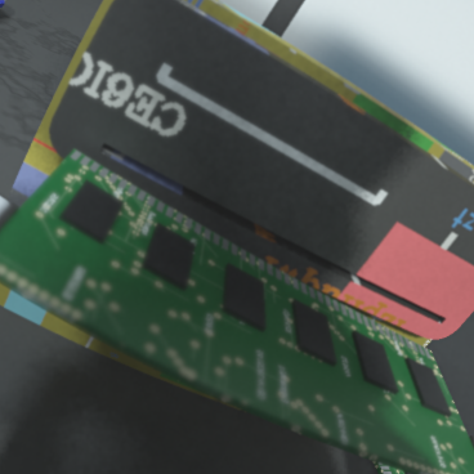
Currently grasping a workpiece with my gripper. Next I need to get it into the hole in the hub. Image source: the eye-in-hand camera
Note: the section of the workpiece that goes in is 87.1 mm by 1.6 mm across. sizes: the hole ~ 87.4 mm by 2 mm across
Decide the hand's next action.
Tilt the workpiece's back end 3 deg to the right and 3 deg further from the camera, pivoting on its leading end. Move the workpiece 6.0 mm to the right. Then guide it straight in.
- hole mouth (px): (295, 248)
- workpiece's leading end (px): (269, 267)
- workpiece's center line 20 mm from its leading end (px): (273, 329)
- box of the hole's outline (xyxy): [107, 147, 441, 321]
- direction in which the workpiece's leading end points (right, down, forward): [-0.03, -0.33, 0.94]
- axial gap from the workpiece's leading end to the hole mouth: 5.4 mm
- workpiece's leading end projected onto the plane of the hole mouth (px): (266, 253)
